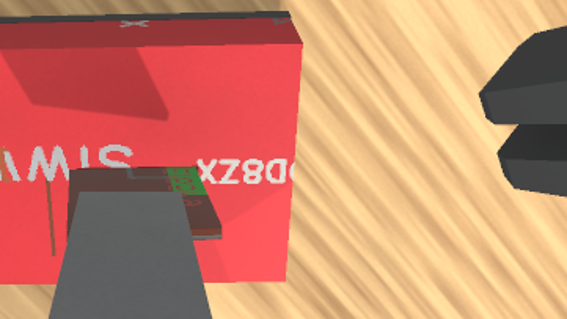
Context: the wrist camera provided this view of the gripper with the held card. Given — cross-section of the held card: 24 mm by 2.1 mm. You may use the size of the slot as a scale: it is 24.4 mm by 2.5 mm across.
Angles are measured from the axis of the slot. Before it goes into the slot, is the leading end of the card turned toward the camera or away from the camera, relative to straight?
away
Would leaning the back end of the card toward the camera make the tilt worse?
Yes
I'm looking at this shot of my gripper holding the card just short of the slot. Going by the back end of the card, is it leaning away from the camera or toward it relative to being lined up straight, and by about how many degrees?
Toward the camera, 10.7°
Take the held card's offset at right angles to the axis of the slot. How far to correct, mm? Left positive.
-0.9 mm
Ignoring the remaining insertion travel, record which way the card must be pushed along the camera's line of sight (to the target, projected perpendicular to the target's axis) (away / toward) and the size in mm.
Away, 3.2 mm
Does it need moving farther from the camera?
Yes.
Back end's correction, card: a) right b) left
b
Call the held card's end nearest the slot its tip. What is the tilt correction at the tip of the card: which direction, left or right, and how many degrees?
Right, 4.2°
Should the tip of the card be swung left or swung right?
It should be swung right.
